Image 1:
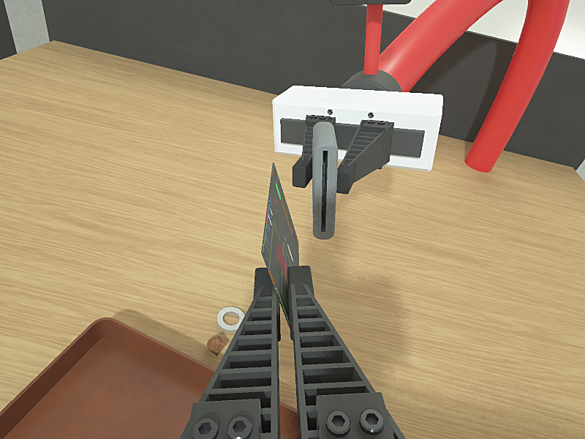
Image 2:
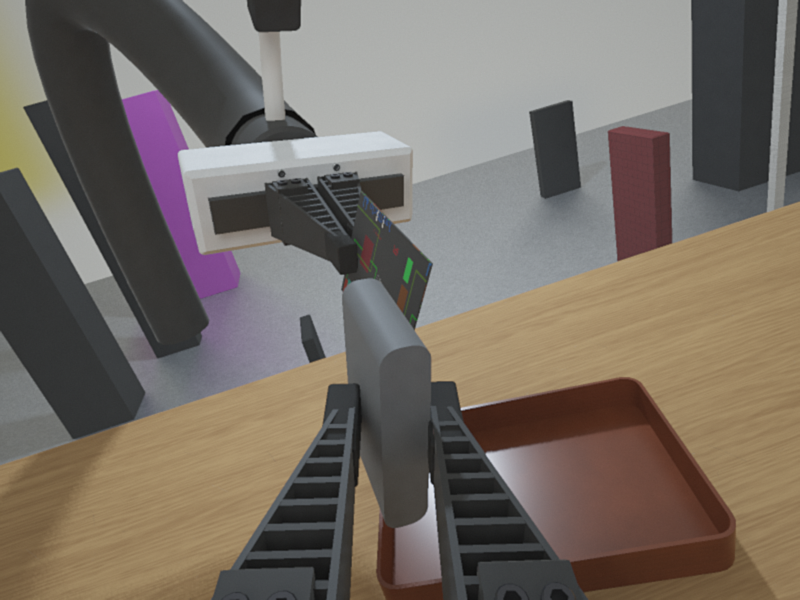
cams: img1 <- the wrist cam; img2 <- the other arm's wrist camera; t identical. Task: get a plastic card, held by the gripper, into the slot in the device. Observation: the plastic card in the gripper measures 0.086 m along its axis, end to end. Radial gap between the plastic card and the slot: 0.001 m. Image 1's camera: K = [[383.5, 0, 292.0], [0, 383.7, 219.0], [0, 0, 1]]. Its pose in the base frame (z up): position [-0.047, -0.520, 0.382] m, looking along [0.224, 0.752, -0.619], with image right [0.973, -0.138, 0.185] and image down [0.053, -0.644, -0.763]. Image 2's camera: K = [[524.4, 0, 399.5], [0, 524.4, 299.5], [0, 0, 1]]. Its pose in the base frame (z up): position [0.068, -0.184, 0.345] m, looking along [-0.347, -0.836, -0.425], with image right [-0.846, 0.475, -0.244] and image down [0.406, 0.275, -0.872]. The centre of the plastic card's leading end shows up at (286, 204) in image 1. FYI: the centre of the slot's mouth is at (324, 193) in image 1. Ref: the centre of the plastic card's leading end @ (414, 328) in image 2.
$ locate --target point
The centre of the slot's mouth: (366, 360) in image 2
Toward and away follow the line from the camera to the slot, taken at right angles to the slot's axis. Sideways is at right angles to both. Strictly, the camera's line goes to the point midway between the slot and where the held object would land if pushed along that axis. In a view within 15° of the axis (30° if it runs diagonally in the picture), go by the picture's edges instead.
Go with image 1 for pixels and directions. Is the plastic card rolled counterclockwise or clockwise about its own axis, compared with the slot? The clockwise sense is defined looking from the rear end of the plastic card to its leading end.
counterclockwise

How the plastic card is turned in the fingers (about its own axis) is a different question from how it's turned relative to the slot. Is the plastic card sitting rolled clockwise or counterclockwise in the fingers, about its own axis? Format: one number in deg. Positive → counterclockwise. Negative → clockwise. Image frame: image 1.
14

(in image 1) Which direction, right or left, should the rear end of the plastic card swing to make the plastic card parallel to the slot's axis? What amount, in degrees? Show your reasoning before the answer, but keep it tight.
Leading end at (286, 204)
50 mm back along its center line: (284, 253)
If it were straight, that would be at (281, 256)
The difference has a component of 3.4 px right
At about 2.11 px/mm, that's 3.4 / 2.11 = 1.6 mm
Its rear end leans asin(1.6 / 50) = 2° that way, so its leading end points left
Final answer: left, 2°

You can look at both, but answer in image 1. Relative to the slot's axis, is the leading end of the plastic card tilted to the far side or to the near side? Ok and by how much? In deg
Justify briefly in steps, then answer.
If it were straight, the plastic card would be seen about 30° from end-on
It's seen about 28° from end-on
Its rear end leans 30 - 28 = 2° to the near side, so its leading end points to the far side
Final answer: far side, 2°
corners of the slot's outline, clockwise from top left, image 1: (323, 150), (327, 150), (325, 231), (321, 231)
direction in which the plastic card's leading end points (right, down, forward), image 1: [0.00, -0.50, 0.86]
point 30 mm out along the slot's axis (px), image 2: (346, 318)
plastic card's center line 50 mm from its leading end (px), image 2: (373, 272)
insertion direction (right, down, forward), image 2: [0.32, 0.45, -0.83]
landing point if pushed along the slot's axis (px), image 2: (427, 347)
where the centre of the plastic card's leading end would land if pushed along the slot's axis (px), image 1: (287, 193)

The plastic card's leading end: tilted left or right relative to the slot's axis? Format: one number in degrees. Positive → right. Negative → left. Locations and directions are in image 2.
1

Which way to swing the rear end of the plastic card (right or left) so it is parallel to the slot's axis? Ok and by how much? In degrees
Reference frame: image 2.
right, 1°
